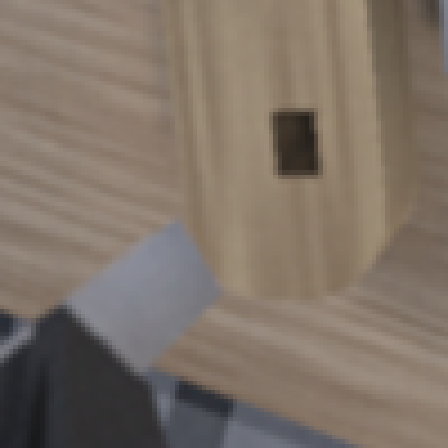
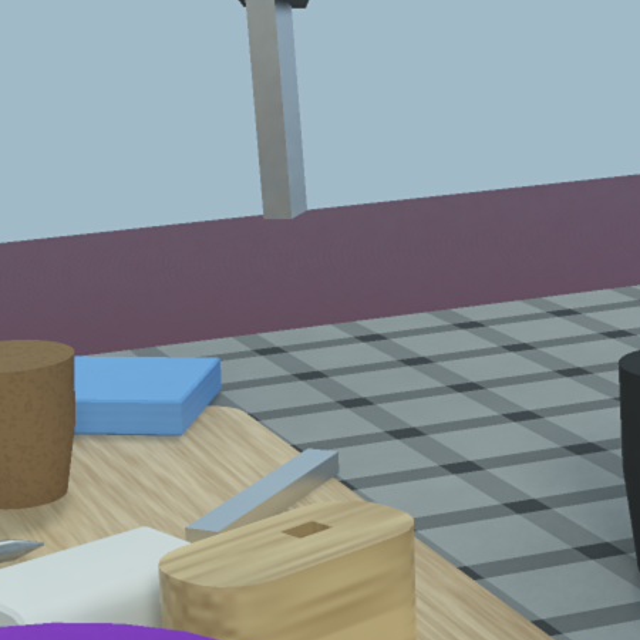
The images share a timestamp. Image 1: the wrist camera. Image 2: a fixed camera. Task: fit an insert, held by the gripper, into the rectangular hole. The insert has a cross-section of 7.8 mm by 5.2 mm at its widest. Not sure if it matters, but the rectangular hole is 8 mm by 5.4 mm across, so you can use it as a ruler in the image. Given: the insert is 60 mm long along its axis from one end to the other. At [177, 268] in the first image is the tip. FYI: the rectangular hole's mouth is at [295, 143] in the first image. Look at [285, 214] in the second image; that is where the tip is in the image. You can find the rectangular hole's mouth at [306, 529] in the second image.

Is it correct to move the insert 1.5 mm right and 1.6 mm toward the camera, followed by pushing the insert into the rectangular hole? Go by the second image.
No. Swing the insert's tail end 2.3° right, pivoting on its tip. Twist it 26.8° clockwise, as seen from its tail end. Then make that move, and guide it straight in.
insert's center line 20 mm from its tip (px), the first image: [114, 324]
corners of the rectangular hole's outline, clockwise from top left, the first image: [269, 111], [314, 108], [321, 175], [276, 178]
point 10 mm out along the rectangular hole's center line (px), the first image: [275, 161]
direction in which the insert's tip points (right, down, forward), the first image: [0.25, -0.12, 0.96]
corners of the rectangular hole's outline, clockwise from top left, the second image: [279, 531], [312, 520], [333, 527], [300, 538]
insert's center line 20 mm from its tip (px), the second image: [276, 98]
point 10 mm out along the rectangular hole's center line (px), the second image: [304, 476]
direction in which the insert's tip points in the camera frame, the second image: [0.09, 0.97, 0.25]
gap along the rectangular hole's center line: 56.7 mm
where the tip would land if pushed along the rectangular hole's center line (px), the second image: [298, 526]
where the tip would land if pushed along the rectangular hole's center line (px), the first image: [313, 142]
